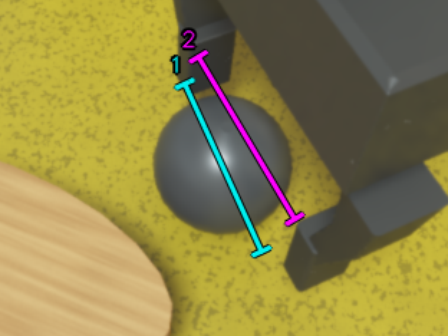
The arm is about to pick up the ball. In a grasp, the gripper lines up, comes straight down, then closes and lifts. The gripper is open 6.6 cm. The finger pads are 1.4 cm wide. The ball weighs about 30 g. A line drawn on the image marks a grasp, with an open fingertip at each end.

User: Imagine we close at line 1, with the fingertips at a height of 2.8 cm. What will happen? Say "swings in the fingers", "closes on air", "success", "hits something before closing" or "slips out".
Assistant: success
